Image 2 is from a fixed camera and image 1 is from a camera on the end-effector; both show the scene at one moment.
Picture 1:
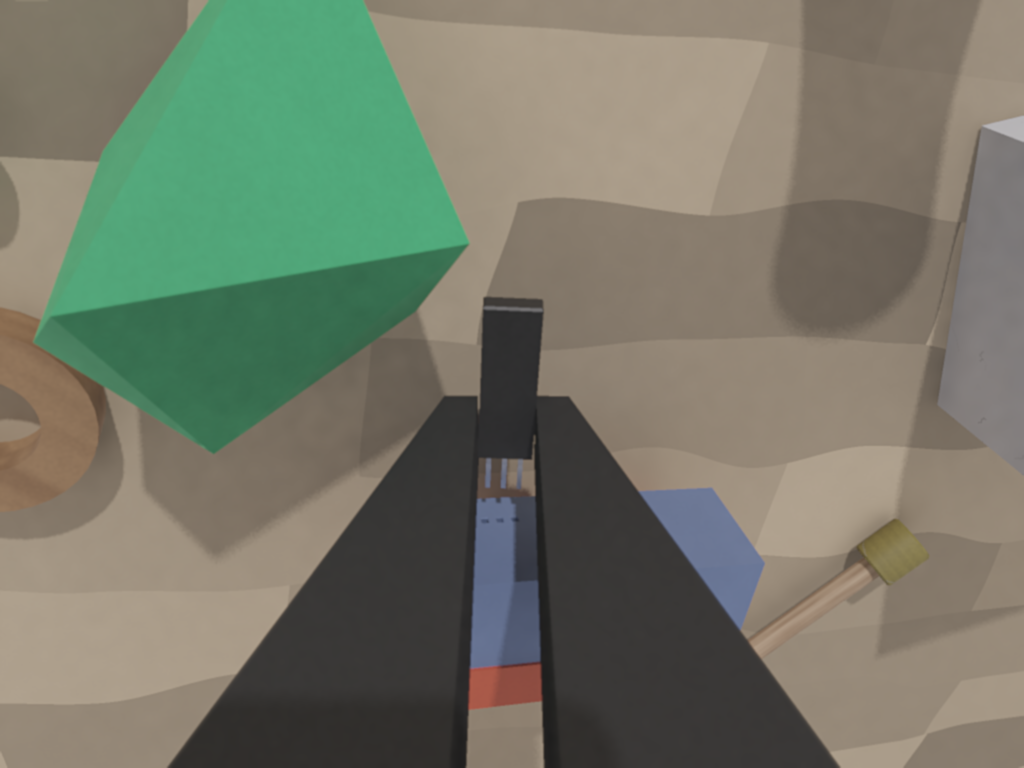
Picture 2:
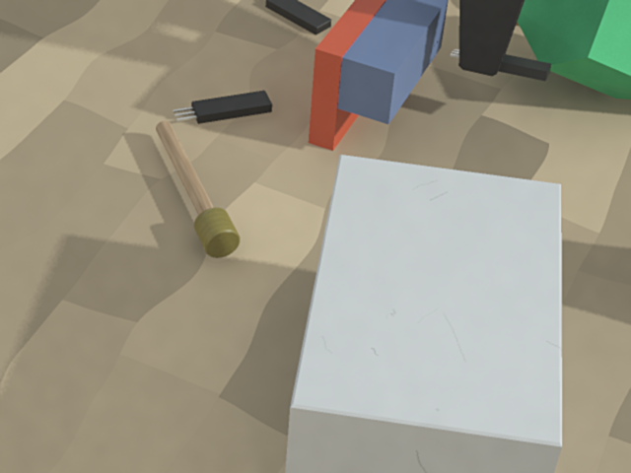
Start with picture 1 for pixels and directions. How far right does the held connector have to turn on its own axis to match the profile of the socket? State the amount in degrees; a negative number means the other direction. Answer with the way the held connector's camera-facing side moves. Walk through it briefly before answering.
Across its tip, its midline runs from [485, 486] to [520, 487]
Matched to the socket, that would run from [485, 488] to [520, 484]
So it's rolled about 14° left
Final answer: +14

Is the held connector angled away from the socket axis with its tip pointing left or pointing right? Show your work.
Tip at [503, 486]
30 mm back along its center line: [511, 327]
If it were straight, that would be at [528, 322]
The difference has a component of 15.8 px left
At about 6.88 px/mm, that's 15.8 / 6.88 = 2.3 mm
Its tail end leans asin(2.3 / 30) = 4° that way, so its tip points right
Final answer: Right

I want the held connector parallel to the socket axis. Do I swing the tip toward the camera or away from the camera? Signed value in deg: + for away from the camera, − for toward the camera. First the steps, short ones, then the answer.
Tip at [503, 486]
30 mm back along its center line: [511, 327]
If it were straight, that would be at [528, 322]
The difference has a component of 6.2 px toward the camera
At about 3.0 px/mm, that's 6.2 / 3.0 = 2.1 mm
Its tail end leans asin(2.1 / 30) = 4° that way, so its tip points away from the camera
Final answer: -4

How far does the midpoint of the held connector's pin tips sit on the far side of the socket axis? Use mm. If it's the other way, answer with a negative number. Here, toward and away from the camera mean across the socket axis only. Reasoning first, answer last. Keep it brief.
Picture 1: tip at [503, 486], socket at [499, 519]
Picture 2: tip at [451, 52], socket at [434, 46]
Let g be the gap along the axis, d the offset away from picture 1's camera, and s the offset to the right in picture 1
s ≈ -0.3 mm
In picture 1 it looks 5.4 mm out along the axis: 0.78 g + 0.63 d = 5.4
In picture 2 it looks 0.5 mm across the axis (down is positive): 0.96 d + 0.27 s = 0.5
Solving: g = 6.4 mm, d = 0.6 mm
Final answer: +0.6
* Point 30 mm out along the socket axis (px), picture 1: [524, 363]
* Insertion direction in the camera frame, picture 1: [-0.13, 0.86, 0.50]
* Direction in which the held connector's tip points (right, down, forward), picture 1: [-0.05, 0.83, 0.55]
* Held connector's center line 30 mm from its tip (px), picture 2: [537, 70]
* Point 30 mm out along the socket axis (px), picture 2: [516, 70]
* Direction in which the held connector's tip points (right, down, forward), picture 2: [-0.95, -0.23, 0.22]
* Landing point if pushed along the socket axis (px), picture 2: [434, 47]
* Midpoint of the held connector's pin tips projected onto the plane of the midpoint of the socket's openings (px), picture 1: [498, 517]

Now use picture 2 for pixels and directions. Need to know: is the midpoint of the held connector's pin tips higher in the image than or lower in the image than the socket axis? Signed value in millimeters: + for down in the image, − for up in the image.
+0.5
